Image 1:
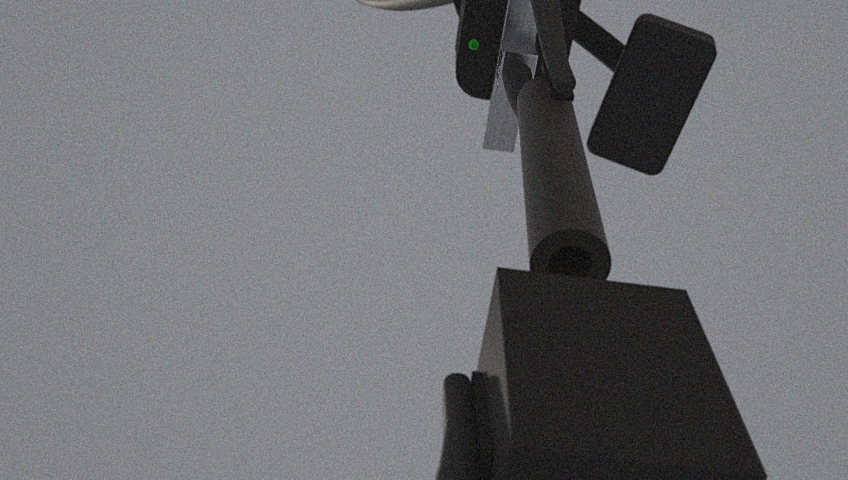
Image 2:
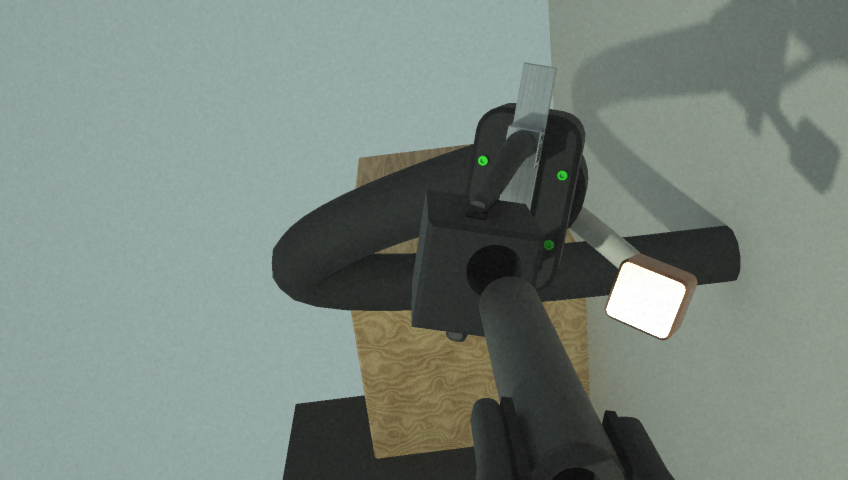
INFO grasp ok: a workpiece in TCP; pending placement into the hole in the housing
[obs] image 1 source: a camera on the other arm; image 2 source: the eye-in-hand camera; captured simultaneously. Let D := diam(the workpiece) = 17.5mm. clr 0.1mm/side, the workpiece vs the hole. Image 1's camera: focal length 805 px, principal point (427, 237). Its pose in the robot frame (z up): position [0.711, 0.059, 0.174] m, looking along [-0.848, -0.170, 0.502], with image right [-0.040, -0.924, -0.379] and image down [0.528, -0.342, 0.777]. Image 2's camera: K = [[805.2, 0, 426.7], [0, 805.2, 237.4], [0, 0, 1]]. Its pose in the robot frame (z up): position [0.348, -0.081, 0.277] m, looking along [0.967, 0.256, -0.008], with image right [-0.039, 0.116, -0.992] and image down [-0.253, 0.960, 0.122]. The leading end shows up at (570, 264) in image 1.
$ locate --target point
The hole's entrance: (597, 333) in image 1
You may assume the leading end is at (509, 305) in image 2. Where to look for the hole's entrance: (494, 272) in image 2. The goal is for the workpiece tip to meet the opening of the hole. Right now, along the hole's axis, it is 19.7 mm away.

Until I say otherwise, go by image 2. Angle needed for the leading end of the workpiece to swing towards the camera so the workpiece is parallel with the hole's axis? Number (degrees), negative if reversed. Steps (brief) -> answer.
If it were straight, the workpiece would be seen about 21° from end-on
It's seen about 18° from end-on
Its rear end leans 21 - 18 = 3° towards the camera, so its leading end points away from the camera
So: 3

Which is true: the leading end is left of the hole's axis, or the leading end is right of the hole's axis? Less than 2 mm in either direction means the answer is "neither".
neither

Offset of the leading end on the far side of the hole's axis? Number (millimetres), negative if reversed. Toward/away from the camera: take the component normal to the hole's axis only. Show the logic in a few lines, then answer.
Image 2: leading end at (509, 305), hole at (494, 272)
Image 1: leading end at (570, 264), hole at (597, 333)
Let g be the gap along the axis, d the offset away from image 2's camera, and s the offset to the right in image 2
s ≈ 1.1 mm
In image 2 it looks 10.4 mm out along the axis: 0.31 g + 0.95 d - 0.01 s = 10.4
In image 1 it looks 15.5 mm out along the axis: 0.62 g + 0.61 d + 0.49 s = 15.5
Solving: g = 19.7 mm, d = 4.5 mm
So: 4.5
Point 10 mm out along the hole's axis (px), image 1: (589, 304)
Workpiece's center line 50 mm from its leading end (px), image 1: (554, 168)
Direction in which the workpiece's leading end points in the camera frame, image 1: [-0.07, 0.49, -0.87]
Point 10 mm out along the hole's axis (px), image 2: (497, 282)
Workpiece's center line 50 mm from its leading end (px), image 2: (532, 370)
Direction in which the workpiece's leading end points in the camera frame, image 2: [0.00, -0.21, 0.98]
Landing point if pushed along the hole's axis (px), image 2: (502, 284)
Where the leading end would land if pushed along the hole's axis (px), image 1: (582, 319)

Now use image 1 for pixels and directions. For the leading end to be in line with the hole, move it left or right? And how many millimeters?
Right, 2.0 mm

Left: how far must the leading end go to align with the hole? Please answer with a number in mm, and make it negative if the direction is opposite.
-2.0
